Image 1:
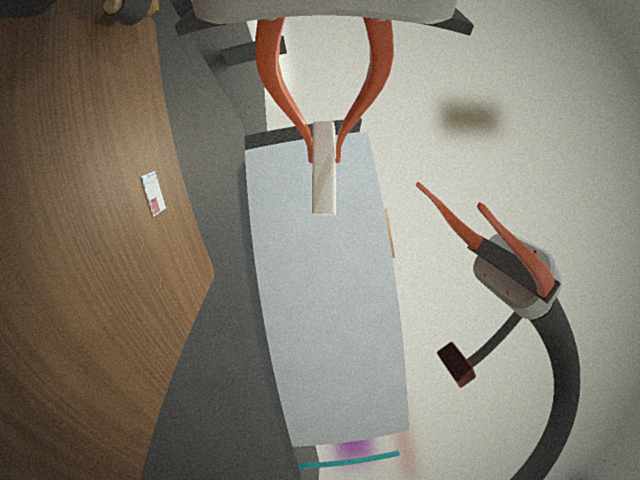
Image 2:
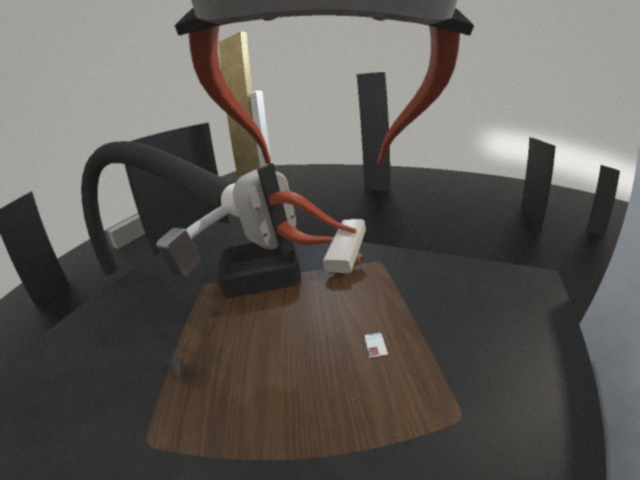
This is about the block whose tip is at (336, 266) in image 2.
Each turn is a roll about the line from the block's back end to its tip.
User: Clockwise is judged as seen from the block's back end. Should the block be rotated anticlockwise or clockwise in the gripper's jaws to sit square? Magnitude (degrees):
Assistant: Anticlockwise, 5°

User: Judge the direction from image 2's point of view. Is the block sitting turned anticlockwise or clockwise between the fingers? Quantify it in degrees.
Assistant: Anticlockwise, 5°
